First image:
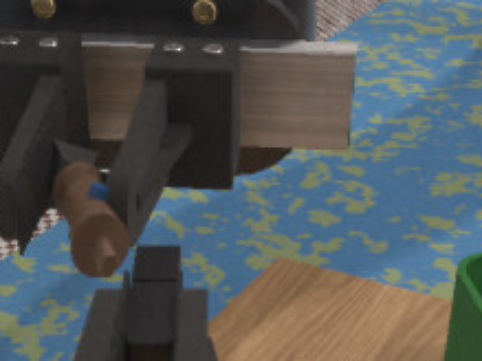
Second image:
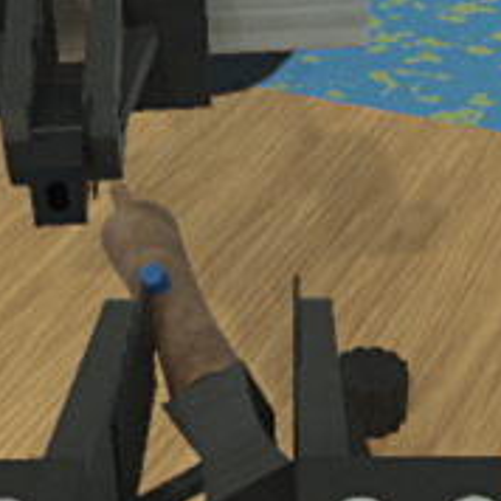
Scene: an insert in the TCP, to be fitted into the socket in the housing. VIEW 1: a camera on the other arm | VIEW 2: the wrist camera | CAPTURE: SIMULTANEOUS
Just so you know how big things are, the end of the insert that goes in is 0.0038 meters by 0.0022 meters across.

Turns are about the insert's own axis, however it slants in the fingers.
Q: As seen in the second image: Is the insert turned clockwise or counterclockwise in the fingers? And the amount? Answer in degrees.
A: 20° counterclockwise
